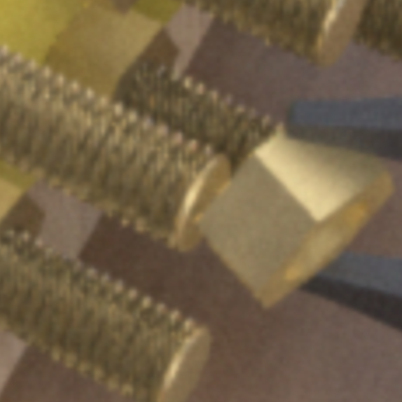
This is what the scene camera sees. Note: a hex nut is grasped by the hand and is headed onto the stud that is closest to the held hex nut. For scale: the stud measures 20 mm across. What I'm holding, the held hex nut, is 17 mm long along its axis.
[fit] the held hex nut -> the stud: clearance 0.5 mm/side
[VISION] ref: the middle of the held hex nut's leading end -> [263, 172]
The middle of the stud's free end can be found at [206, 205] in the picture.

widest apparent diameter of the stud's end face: 99 px
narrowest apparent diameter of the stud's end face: 27 px
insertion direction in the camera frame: [-0.84, -0.36, 0.41]
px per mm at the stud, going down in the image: 5.5
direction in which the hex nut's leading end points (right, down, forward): [-0.64, -0.66, 0.40]
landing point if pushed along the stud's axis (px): [233, 157]
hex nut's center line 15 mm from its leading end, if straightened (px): [335, 207]

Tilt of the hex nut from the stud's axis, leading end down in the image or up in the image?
up

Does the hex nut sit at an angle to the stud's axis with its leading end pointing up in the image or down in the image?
up

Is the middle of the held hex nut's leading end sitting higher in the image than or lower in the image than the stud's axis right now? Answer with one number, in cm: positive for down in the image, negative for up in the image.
-1.0

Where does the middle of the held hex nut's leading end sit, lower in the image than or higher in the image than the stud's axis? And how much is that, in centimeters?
higher, 1.0 cm

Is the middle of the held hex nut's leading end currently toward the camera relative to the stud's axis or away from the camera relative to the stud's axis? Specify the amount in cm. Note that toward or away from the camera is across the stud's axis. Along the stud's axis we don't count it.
Unclear from this view: somewhere between 0.5 cm toward and 0.6 cm away. A closer look or another angle would help.
